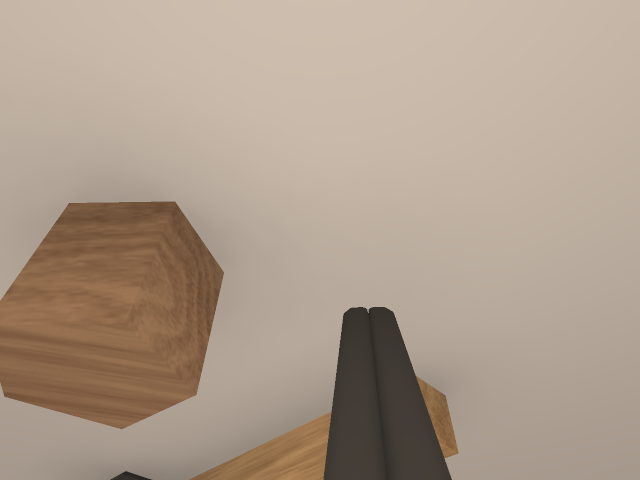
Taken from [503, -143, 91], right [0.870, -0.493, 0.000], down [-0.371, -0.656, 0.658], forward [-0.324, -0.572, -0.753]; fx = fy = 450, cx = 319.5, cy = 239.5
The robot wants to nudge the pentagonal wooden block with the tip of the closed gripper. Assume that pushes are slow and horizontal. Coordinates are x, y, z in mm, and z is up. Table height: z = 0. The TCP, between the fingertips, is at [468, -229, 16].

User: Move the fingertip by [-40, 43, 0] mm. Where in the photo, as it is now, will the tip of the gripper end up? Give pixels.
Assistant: [132, 267]

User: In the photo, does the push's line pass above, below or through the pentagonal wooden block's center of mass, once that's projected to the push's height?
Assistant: Above it

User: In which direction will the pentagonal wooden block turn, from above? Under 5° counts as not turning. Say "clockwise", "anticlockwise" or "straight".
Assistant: anticlockwise

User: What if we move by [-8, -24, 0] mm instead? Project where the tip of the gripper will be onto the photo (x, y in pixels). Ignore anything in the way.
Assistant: [377, 368]

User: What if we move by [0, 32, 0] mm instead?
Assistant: [303, 231]

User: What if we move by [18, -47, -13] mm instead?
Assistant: [475, 347]

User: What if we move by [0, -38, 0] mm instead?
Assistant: [420, 383]

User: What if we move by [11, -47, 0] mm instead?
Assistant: [465, 387]
